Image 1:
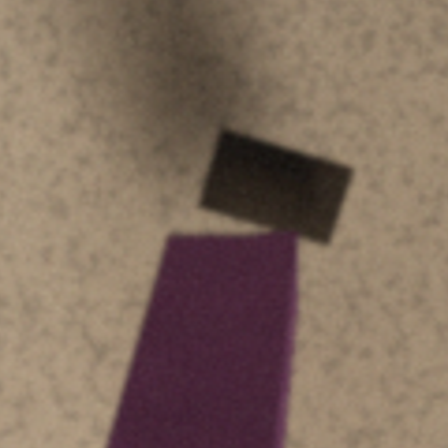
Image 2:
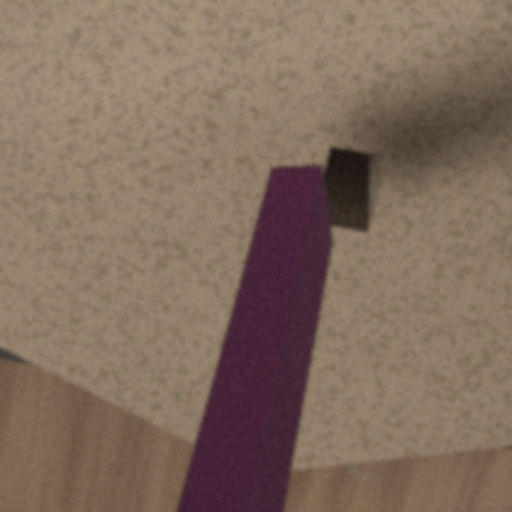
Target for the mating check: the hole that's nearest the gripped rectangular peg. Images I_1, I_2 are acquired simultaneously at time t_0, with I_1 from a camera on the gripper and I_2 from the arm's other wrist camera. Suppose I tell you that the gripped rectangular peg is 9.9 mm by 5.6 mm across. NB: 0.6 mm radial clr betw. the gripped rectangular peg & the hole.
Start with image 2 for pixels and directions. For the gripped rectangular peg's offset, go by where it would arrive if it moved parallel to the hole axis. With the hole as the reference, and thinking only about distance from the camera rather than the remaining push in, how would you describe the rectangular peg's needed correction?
Further from the camera

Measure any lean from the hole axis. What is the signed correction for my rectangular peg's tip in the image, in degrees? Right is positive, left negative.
-5°

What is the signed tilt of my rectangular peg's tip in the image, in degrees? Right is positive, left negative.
5°

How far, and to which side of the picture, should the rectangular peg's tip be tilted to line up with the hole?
5° to the left

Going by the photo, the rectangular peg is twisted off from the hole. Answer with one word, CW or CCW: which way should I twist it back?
CW

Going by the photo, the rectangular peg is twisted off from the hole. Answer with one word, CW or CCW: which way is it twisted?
CCW

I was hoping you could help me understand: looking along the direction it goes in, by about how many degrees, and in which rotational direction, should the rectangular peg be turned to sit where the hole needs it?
19° clockwise

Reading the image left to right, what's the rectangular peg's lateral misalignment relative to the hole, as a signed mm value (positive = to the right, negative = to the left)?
-5.2 mm

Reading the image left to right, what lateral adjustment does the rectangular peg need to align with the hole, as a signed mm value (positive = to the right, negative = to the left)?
+5.2 mm

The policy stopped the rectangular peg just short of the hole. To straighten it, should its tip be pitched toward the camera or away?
Its tip should be pitched toward the camera.
